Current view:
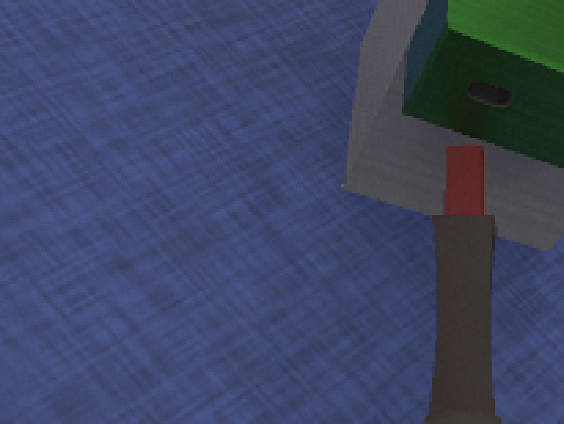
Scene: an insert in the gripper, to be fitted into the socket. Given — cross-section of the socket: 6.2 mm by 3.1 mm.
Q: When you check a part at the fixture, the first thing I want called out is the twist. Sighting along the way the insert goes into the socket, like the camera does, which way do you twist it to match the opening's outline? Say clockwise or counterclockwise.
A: clockwise
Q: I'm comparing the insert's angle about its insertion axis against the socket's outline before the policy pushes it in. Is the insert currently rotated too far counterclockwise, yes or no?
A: Yes.
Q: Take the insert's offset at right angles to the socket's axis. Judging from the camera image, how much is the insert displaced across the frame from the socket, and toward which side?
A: 3.1 mm toward the left
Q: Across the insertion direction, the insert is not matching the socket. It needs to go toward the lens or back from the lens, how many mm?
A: Toward the lens, 10.3 mm.
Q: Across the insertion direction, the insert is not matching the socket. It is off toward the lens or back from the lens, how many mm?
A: Back from the lens, 10.3 mm.
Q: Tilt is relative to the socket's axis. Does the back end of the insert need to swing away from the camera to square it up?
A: No
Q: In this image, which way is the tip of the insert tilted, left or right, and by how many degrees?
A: Left, 2.1 degrees
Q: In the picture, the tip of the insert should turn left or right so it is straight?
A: right
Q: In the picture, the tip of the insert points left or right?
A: left
